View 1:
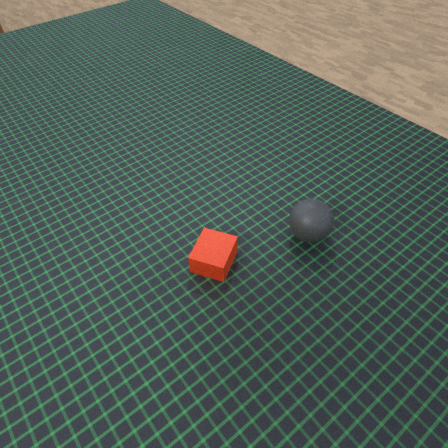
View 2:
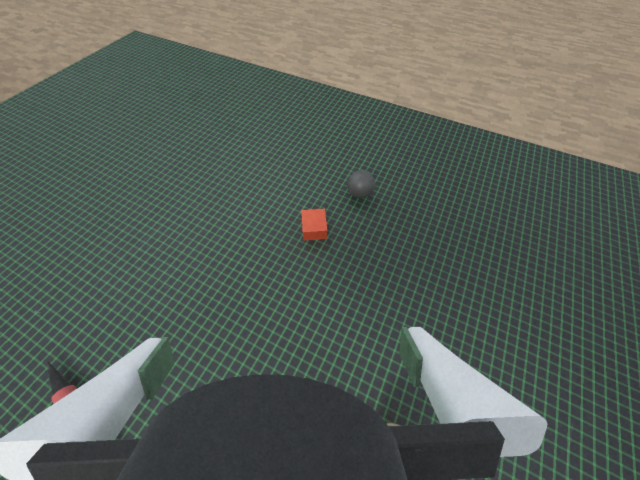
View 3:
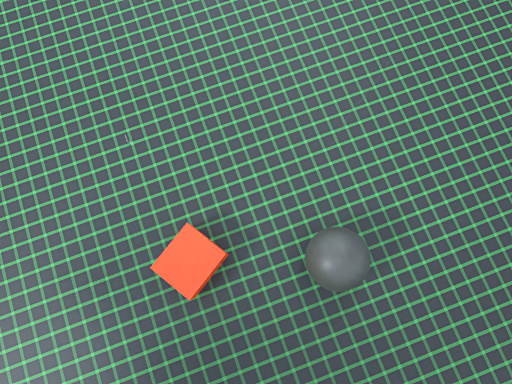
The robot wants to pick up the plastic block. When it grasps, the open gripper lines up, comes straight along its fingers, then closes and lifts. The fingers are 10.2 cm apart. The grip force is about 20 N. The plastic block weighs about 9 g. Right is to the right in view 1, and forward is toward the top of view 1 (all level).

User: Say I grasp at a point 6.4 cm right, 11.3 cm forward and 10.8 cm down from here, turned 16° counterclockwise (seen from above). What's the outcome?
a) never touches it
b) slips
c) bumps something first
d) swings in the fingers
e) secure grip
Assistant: c
